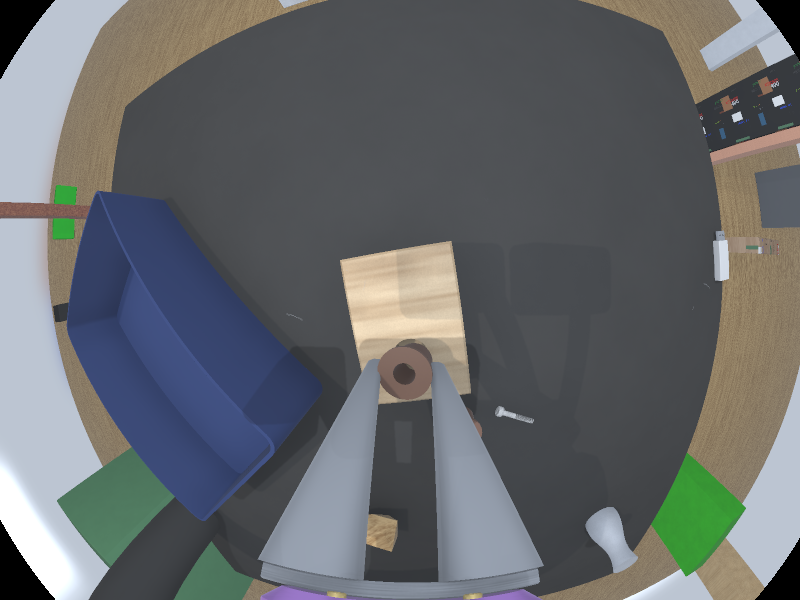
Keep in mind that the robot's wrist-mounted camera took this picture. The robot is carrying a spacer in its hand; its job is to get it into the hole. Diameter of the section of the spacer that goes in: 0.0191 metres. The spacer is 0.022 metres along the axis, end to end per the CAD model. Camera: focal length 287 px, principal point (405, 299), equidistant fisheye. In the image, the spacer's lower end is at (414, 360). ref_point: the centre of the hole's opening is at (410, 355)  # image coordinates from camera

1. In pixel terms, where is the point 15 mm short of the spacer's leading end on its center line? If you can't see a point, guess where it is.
(407, 369)

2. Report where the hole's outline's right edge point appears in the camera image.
(428, 359)

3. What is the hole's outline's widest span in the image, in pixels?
36

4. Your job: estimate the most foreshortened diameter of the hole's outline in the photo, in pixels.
33

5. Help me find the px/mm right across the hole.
1.8

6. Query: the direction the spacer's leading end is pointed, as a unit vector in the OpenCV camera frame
[0.24, -0.08, 0.97]

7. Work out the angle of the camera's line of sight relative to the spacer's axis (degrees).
21

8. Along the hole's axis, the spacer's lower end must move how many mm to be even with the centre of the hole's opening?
5.4 mm

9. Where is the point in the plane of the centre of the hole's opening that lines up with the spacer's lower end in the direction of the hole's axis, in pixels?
(415, 357)

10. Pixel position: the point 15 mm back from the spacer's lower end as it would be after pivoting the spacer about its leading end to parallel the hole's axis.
(412, 371)

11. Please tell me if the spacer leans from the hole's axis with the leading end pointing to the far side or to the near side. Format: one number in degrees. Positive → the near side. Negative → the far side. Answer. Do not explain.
-2

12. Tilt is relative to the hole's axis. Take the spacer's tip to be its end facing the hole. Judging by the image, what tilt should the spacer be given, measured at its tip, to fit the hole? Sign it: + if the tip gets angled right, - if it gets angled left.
-10°

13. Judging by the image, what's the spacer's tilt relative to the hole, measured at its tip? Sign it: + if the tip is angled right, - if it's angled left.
10°

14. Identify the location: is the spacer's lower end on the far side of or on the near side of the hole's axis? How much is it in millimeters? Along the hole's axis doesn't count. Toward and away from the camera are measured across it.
0.2 mm to the far side

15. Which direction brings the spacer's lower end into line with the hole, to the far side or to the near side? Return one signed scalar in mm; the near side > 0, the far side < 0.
+0.2
